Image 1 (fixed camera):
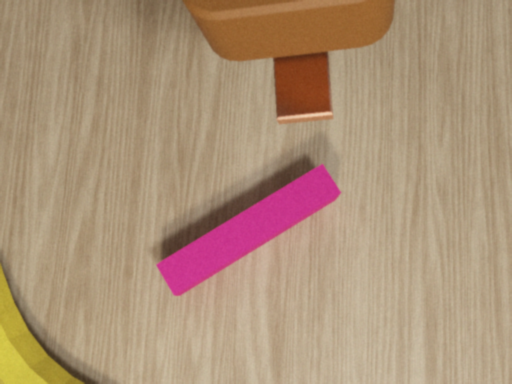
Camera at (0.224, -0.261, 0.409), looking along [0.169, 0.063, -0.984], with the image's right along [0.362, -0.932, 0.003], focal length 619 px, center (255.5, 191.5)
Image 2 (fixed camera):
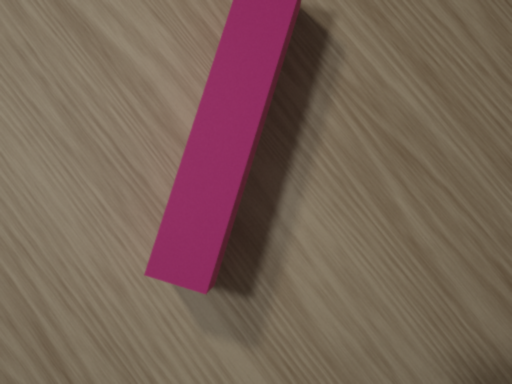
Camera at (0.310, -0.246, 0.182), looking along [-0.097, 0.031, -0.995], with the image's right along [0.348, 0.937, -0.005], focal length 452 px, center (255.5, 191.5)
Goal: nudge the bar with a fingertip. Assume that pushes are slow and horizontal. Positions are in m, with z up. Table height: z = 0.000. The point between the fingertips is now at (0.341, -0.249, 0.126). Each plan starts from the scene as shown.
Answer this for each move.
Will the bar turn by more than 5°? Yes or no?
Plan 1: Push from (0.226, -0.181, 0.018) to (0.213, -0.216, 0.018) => Yes
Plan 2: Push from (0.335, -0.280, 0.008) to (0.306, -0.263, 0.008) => No
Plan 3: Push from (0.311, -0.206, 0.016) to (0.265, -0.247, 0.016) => Yes
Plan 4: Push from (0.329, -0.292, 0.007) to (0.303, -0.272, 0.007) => No
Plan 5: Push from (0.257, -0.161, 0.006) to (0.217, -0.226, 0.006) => Yes
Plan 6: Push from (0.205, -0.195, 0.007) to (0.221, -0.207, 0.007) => No
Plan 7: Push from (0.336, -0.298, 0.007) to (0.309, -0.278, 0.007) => No
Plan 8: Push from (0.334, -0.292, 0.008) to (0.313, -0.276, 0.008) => No
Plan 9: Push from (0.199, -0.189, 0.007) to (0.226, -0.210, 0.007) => No
